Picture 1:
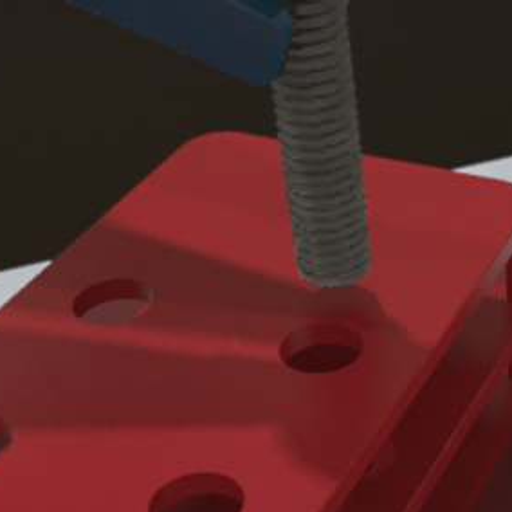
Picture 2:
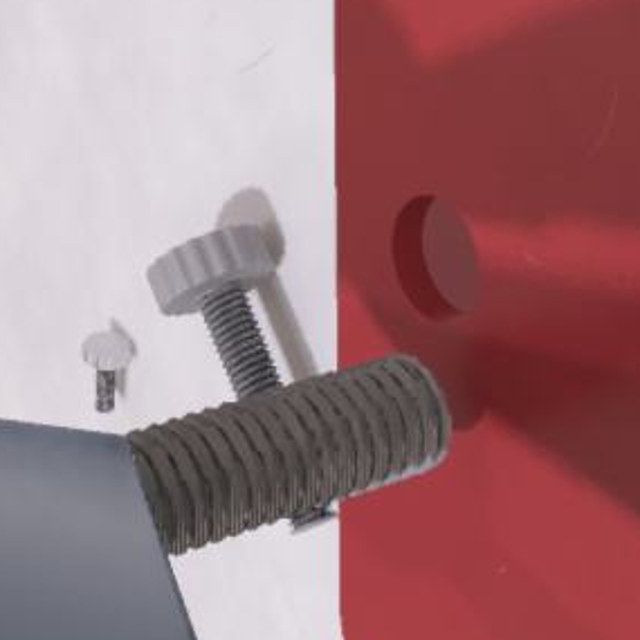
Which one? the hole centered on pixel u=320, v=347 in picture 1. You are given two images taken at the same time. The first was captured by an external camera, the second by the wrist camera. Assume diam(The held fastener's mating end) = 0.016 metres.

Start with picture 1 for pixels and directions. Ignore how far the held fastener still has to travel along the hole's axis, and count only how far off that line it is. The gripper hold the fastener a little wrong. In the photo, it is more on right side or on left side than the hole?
Right side
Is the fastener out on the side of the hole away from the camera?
Yes
